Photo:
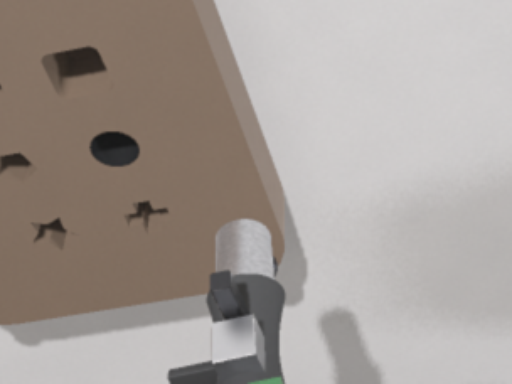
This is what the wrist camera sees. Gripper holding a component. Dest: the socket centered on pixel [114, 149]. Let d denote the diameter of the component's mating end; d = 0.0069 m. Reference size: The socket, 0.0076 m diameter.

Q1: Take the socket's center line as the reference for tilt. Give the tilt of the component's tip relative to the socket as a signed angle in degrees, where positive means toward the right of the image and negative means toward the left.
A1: -5°
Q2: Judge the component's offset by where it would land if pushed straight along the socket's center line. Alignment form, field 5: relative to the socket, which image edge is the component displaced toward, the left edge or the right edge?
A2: Right edge
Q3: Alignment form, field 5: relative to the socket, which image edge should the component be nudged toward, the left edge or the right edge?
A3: Left edge
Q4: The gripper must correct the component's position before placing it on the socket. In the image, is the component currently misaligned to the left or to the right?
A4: To the right
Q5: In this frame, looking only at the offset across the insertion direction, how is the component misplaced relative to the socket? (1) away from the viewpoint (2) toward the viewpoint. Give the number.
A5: 2
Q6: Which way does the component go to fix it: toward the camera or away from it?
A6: Away from the camera, 12.9 mm.
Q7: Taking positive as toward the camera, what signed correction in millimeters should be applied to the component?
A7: -12.9 mm
